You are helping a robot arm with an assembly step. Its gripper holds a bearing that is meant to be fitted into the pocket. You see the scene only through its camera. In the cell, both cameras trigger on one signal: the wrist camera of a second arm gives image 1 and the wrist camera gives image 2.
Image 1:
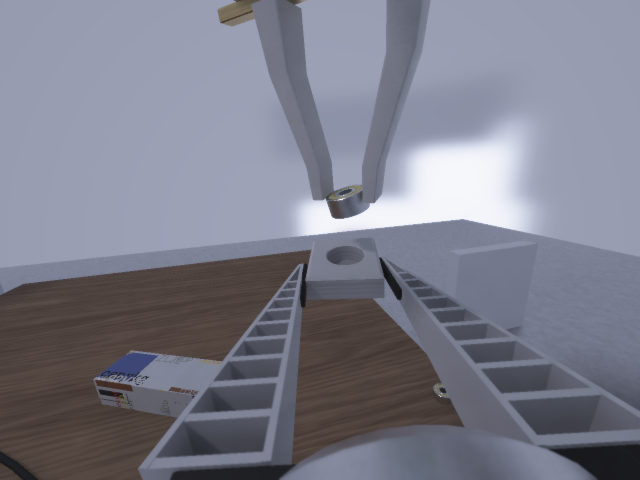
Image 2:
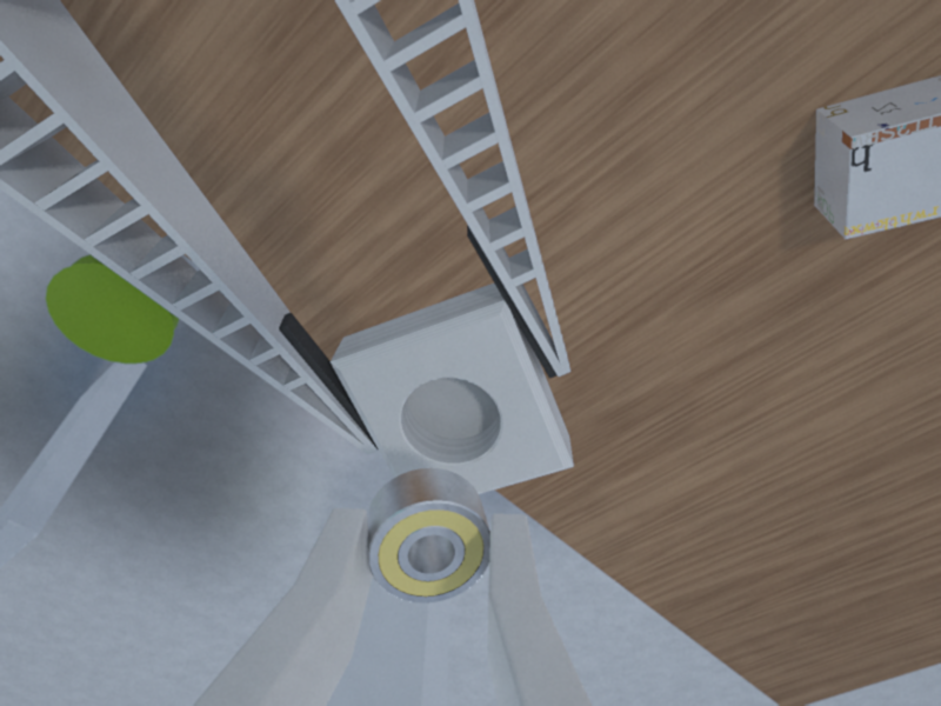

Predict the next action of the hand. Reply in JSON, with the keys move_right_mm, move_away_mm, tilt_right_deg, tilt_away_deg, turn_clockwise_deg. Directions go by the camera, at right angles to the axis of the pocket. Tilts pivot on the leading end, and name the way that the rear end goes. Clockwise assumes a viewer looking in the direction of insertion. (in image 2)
{"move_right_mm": 2.1, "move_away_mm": -5.4, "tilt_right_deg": -12, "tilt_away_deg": 6, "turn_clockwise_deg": 0}
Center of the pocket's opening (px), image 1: (345, 254)
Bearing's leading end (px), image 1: (350, 210)
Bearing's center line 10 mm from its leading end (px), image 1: (345, 194)
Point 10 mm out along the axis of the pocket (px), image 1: (344, 240)
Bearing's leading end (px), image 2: (425, 517)
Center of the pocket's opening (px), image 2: (450, 423)
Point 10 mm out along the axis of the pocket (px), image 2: (446, 446)
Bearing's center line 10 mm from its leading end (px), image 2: (430, 549)
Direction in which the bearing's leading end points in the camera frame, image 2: [-0.16, -0.38, 0.91]
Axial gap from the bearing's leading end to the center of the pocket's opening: 29.0 mm
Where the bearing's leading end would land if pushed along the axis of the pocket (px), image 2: (439, 439)
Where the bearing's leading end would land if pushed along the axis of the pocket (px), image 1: (352, 251)
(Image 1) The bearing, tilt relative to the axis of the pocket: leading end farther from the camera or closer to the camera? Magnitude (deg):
1.0 degrees closer
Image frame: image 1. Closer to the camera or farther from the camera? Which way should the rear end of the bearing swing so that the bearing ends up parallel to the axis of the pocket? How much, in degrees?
1.0 degrees closer
